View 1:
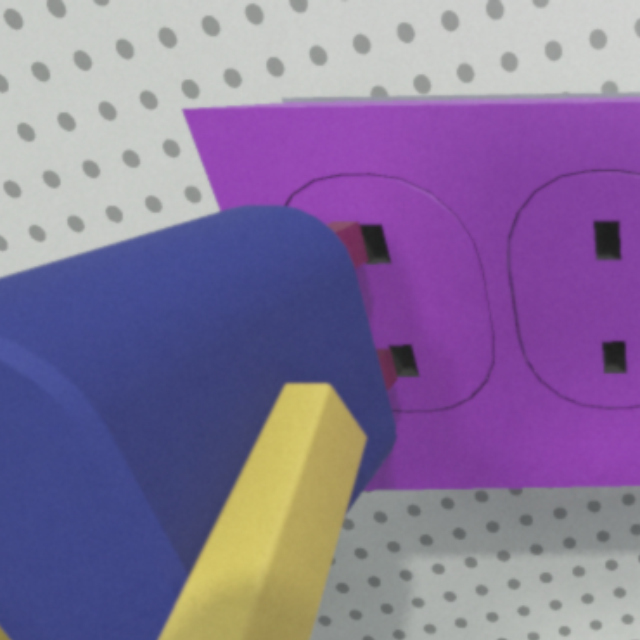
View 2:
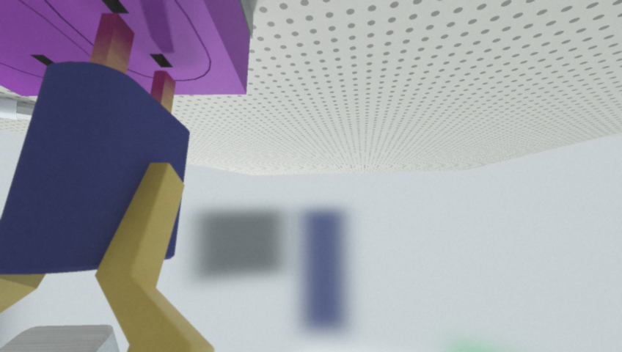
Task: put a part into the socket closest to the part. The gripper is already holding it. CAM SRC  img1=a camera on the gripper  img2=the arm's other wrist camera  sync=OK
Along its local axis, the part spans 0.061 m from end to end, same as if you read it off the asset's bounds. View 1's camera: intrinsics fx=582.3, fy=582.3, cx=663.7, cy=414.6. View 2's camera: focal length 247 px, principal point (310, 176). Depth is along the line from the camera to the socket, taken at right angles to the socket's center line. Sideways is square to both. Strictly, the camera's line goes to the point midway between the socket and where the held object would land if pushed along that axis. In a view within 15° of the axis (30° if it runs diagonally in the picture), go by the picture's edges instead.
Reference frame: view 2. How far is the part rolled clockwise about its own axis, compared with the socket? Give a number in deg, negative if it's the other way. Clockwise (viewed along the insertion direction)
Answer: 1.0

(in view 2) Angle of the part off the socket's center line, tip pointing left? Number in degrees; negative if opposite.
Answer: 0.0
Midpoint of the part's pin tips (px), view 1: (369, 305)
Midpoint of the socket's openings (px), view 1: (389, 305)
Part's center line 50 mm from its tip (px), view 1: (152, 474)
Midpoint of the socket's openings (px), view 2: (140, 35)
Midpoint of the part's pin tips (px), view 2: (145, 52)
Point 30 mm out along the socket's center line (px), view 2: (122, 125)
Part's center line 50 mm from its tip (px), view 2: (114, 216)
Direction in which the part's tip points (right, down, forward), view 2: [0.00, -0.97, 0.25]
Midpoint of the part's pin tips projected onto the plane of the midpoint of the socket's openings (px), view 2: (148, 40)
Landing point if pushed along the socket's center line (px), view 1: (380, 296)
